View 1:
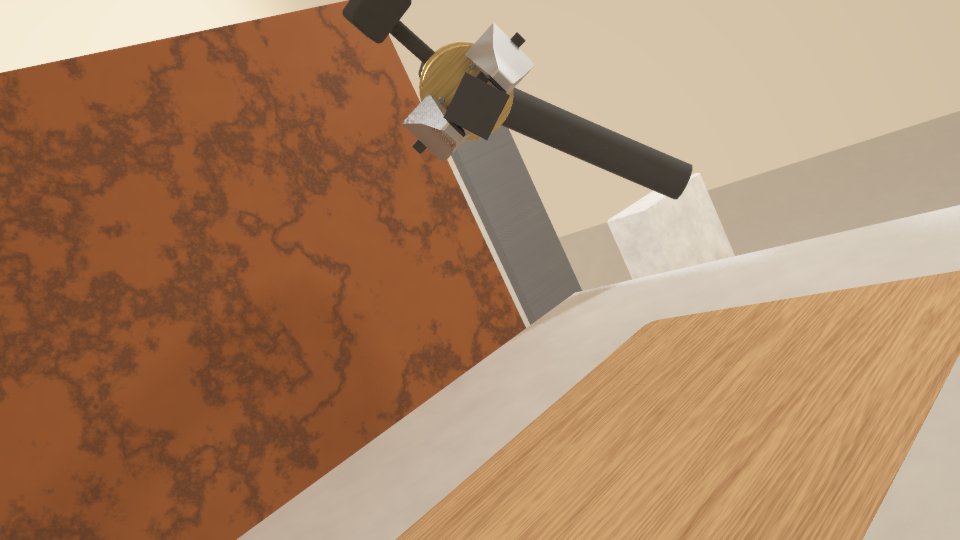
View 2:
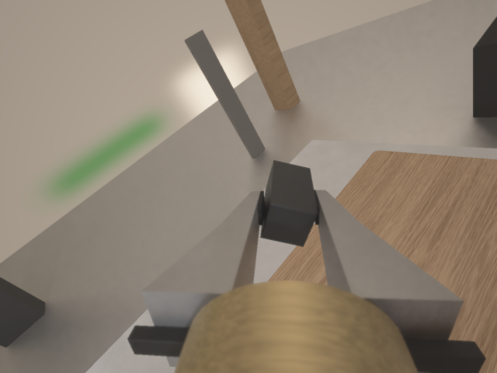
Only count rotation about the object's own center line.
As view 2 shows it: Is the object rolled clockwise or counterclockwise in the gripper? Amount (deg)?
clockwise, 17 degrees

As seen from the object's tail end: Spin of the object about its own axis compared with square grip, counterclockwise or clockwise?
clockwise

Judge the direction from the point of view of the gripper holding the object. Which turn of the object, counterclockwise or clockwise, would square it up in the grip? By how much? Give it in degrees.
counterclockwise, 17 degrees

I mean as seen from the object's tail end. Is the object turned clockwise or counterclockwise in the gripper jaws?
clockwise
